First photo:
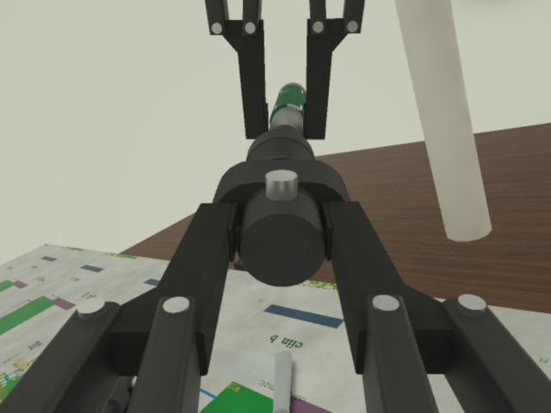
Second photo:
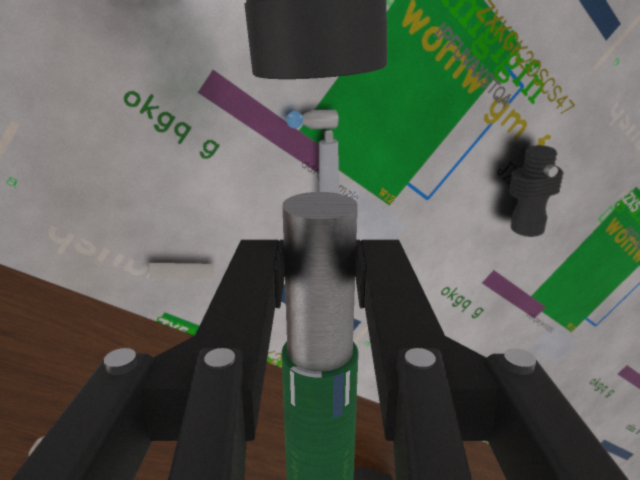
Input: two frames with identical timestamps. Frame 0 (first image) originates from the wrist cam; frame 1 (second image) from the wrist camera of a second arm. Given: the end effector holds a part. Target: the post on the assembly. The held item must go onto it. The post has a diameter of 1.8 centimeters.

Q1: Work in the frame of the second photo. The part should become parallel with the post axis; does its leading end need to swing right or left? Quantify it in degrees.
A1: left, 3.7°
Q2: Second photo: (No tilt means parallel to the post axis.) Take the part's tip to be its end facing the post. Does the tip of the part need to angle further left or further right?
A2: Further left
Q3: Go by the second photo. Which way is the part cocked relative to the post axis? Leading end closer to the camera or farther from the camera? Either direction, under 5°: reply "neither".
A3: neither
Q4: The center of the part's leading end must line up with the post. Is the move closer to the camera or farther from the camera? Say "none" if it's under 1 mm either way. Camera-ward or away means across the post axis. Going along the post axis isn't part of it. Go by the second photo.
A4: none
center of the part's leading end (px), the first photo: (280, 162)
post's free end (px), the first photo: (284, 143)
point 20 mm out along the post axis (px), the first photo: (281, 155)
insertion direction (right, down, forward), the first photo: [0.07, -0.41, 0.91]
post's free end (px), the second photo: (320, 204)
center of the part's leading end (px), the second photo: (319, 69)
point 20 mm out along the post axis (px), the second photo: (320, 120)
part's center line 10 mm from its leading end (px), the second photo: (316, 18)
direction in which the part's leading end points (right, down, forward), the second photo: [0.07, 0.90, 0.42]
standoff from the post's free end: 30.8 mm
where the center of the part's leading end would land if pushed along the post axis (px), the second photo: (319, 205)
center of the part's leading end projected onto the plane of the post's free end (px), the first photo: (284, 142)
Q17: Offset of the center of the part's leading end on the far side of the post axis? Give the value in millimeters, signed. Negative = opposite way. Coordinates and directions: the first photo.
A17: -0.5
